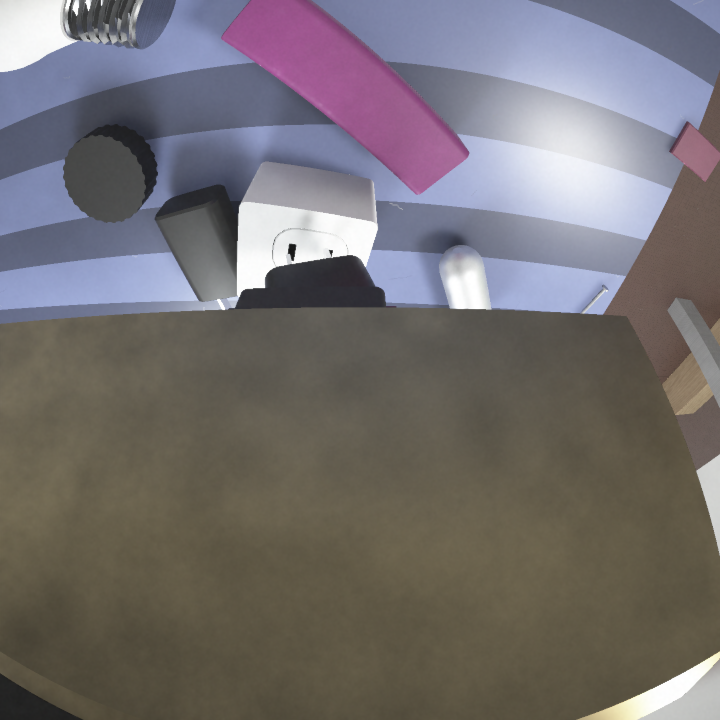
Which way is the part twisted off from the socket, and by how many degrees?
Counterclockwise, 13.2°
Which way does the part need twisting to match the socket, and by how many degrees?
Clockwise, 13.2°
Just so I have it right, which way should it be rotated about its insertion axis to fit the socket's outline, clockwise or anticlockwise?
Clockwise
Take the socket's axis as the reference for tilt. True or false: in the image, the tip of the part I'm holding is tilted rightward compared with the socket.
False
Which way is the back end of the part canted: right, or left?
It's canted right.
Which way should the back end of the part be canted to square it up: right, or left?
It should be canted left.
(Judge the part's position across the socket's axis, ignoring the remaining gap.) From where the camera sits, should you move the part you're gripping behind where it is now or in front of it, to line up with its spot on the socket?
Behind
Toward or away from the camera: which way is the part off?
Toward the camera
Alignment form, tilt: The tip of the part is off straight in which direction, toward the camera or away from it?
The tip is off straight by 10.1° away from the camera.
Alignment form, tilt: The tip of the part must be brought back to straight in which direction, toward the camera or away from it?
The tip must be brought back 10.1° toward the camera.
